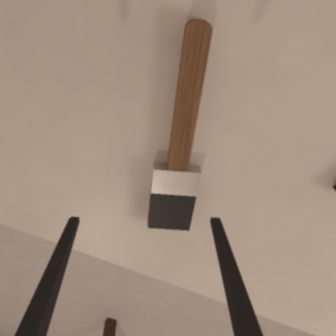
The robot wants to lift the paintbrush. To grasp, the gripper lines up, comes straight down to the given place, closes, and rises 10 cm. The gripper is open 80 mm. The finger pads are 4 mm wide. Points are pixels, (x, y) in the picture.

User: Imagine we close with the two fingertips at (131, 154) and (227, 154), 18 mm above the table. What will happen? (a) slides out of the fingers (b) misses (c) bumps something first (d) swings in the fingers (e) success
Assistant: b
